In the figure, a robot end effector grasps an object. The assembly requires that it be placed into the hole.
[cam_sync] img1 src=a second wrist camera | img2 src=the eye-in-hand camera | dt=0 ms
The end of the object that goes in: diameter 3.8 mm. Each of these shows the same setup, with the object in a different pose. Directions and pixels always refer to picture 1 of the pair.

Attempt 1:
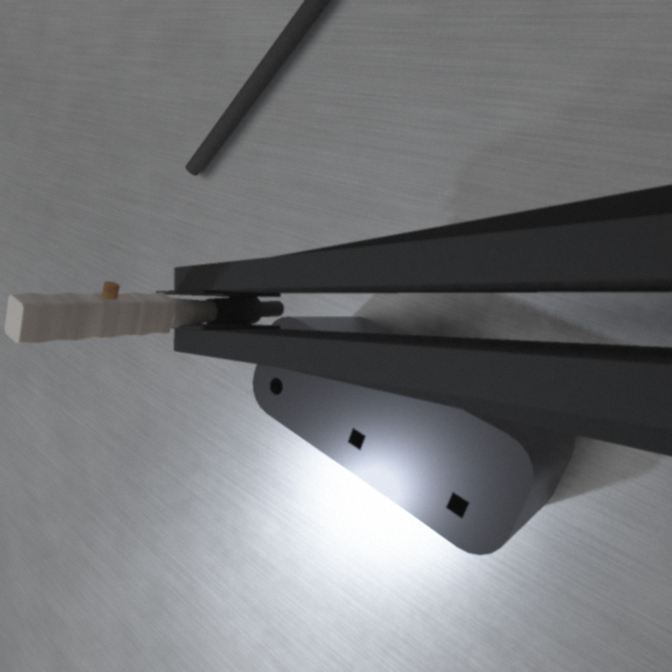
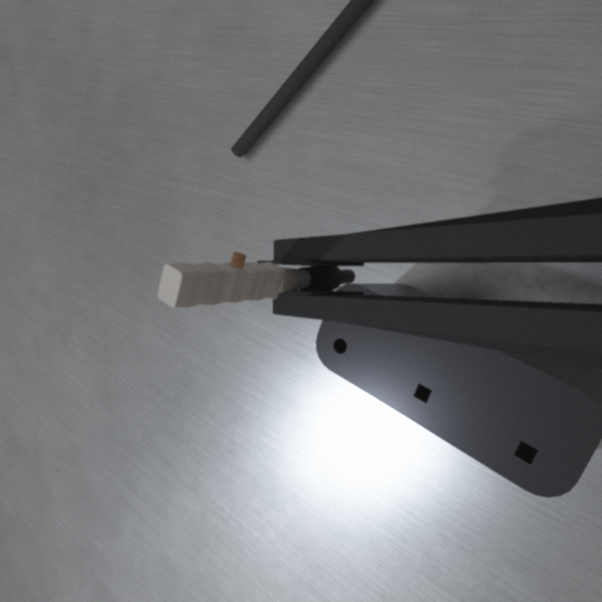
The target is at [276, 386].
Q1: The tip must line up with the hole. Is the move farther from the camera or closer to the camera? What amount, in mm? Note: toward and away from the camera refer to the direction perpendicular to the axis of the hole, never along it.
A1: farther, 8.6 mm
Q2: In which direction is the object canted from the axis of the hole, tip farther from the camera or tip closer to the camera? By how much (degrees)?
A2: closer, 0.3 degrees

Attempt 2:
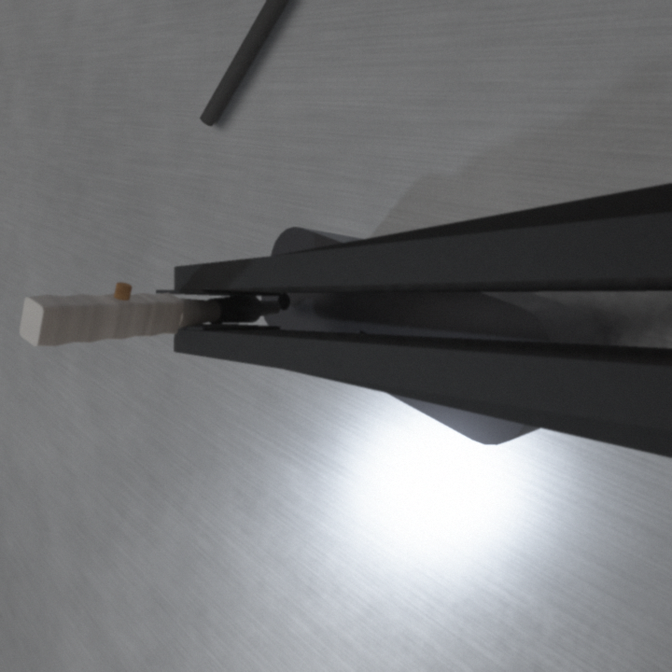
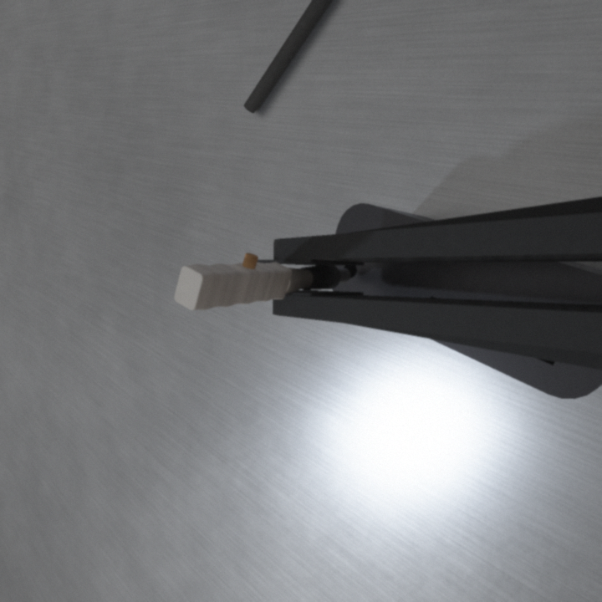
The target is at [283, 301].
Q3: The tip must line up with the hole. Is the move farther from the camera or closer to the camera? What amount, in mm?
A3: farther, 1.2 mm
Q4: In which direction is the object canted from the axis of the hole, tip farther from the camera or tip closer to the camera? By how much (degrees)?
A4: farther, 10.0 degrees

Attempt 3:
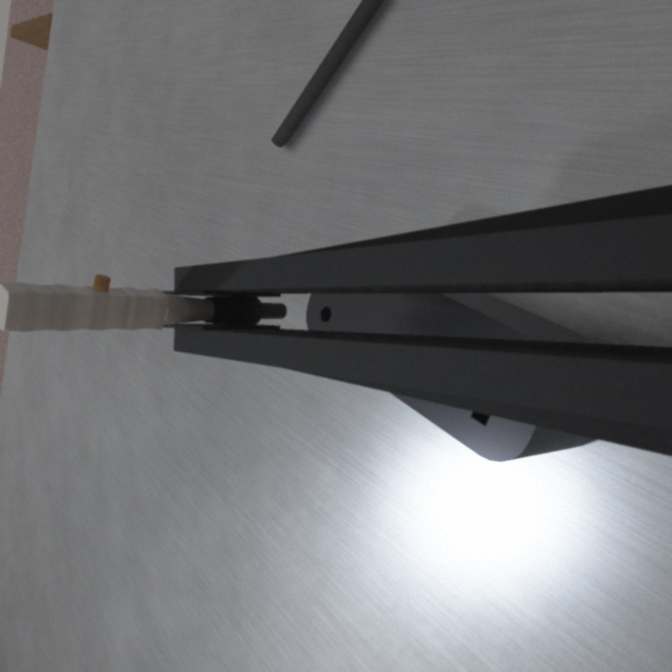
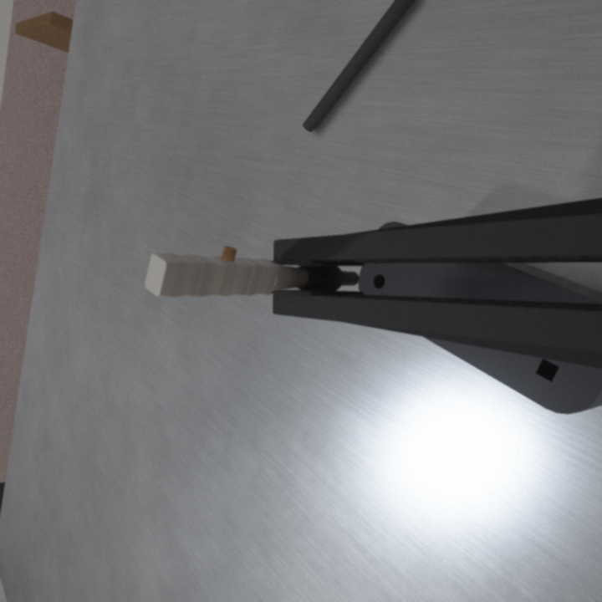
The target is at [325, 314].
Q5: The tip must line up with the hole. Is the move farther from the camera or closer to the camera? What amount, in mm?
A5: farther, 8.1 mm
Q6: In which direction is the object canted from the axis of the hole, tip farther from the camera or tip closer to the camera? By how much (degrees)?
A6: farther, 7.1 degrees
